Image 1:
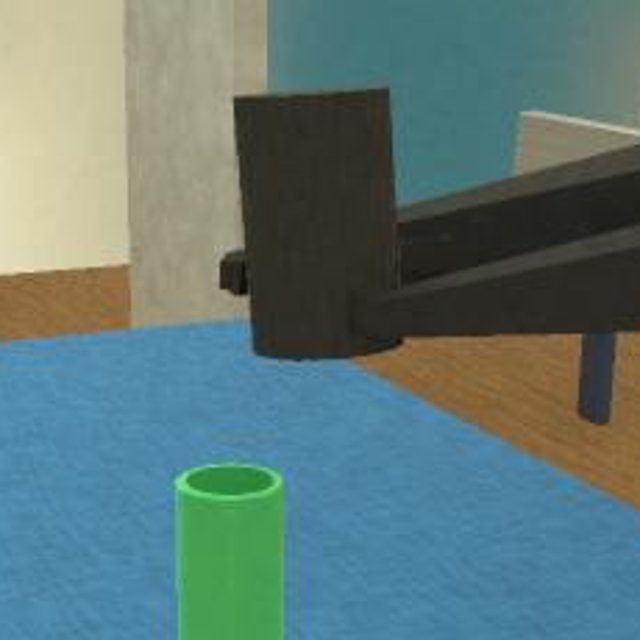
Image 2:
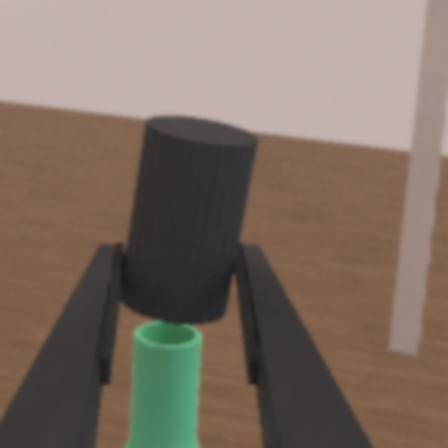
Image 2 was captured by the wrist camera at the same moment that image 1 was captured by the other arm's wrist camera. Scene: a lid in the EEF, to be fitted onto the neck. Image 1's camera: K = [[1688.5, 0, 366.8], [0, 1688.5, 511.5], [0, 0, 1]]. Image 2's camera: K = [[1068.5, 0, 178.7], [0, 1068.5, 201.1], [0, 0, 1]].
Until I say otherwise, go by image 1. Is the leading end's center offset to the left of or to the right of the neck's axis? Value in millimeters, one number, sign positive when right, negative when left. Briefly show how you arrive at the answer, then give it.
Leading end at (328, 346), neck at (230, 480)
Gap along the axis ≈ 13.0 mm
Pushed straight on, it lands at (326, 448)
Its miss has a component of 96.1 px right
Scale that way ≈ 8.27 px/mm
Offset = 96.1 / 8.27 = 11.6 mm
=> +11.6
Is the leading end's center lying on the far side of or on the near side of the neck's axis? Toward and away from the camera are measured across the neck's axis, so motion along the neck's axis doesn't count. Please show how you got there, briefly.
Image 1: leading end at (328, 346), neck at (230, 480)
Image 2: leading end at (172, 302), neck at (167, 333)
Let g be the gap along the axis, d the offset away from image 1's camera, and s the offset to the right in image 1
s ≈ 11.6 mm
In image 1 it looks 16.3 mm out along the axis: 0.95 g + 0.33 d - 0.01 s = 16.3
In image 2 it looks 0.5 mm across the axis (right is positive): 0.7 d - 0.71 s = 0.5
Solving: g = 12.9 mm, d = 12.5 mm
=> far side
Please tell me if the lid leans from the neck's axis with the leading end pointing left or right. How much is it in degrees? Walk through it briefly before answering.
Leading end at (328, 346)
30 mm back along its center line: (311, 94)
If it were straight, that would be at (332, 95)
The difference has a component of 20.8 px left
At about 8.57 px/mm, that's 20.8 / 8.57 = 2.4 mm
Its rear end leans asin(2.4 / 30) = 5° that way, so its leading end points right
=> 5 degrees right
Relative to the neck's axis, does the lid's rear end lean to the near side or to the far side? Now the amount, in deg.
5 degrees to the far side
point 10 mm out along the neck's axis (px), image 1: (230, 398)
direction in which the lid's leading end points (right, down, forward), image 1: [0.06, 0.96, 0.27]
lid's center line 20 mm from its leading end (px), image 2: (191, 190)
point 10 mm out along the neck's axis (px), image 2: (170, 283)
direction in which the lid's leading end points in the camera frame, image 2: [-0.16, 0.95, 0.28]
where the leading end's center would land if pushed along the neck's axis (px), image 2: (169, 373)
